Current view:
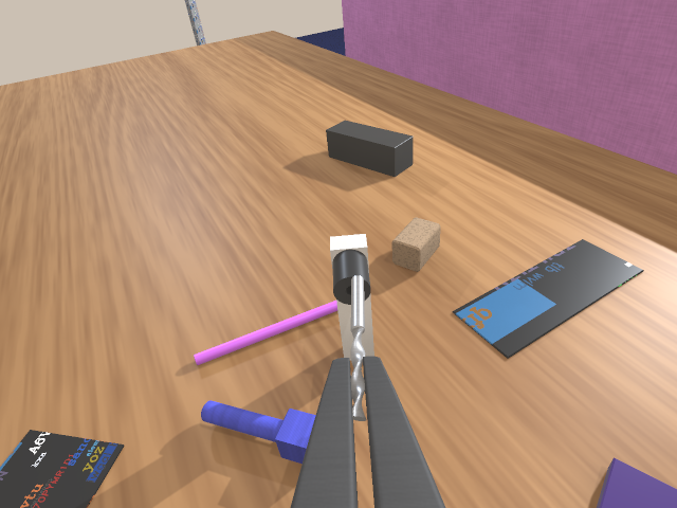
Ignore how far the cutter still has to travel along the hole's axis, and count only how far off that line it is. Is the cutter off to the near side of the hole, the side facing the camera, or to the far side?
near

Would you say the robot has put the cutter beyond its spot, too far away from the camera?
No

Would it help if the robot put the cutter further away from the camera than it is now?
Yes

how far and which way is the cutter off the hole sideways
2.6 mm right

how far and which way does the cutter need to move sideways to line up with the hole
2.6 mm left

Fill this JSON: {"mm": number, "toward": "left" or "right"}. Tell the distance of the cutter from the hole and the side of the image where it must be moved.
{"mm": 2.6, "toward": "left"}

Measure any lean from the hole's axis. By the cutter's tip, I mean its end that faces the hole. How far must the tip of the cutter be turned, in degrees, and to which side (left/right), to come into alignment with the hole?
3.1 degrees, left

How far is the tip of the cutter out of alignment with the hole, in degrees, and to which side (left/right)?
3.1 degrees, right

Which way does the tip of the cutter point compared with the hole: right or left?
Right
